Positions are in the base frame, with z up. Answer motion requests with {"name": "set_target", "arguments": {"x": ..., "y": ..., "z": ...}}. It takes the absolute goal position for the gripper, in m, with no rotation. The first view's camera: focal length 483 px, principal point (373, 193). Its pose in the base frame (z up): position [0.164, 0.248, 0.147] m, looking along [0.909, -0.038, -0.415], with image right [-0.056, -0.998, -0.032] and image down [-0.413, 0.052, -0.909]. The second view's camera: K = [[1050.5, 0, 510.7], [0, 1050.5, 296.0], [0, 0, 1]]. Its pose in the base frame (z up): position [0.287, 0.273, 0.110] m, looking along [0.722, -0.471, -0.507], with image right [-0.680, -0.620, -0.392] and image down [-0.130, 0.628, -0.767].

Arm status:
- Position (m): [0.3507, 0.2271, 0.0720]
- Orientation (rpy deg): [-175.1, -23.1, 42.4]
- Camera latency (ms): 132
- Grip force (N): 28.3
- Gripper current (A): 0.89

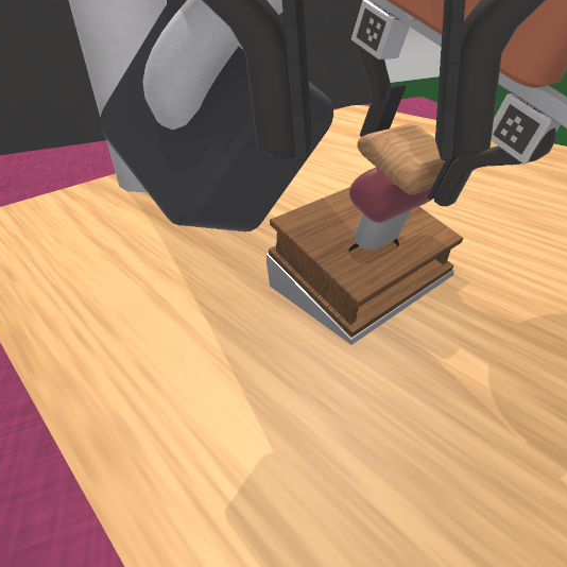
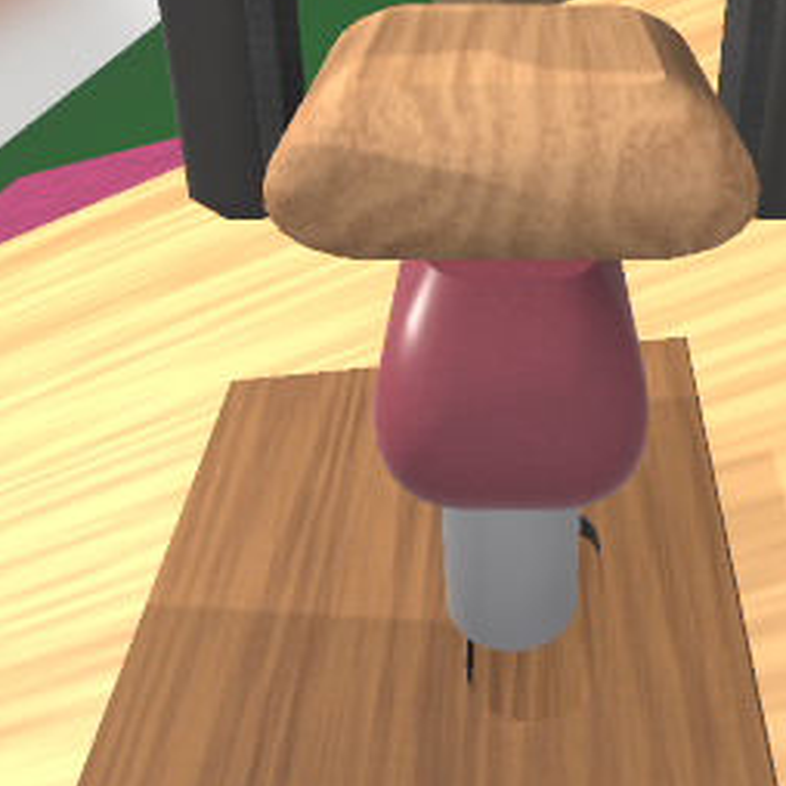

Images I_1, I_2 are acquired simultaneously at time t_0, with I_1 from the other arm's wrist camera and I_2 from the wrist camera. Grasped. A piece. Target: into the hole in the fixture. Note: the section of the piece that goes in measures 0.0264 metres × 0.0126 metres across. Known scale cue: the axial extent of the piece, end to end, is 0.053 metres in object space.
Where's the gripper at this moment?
[0.3507, 0.2271, 0.0720]
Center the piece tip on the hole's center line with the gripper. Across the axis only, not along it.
{"name": "set_target", "arguments": {"x": 0.3475, "y": 0.2277, "z": 0.0714}}
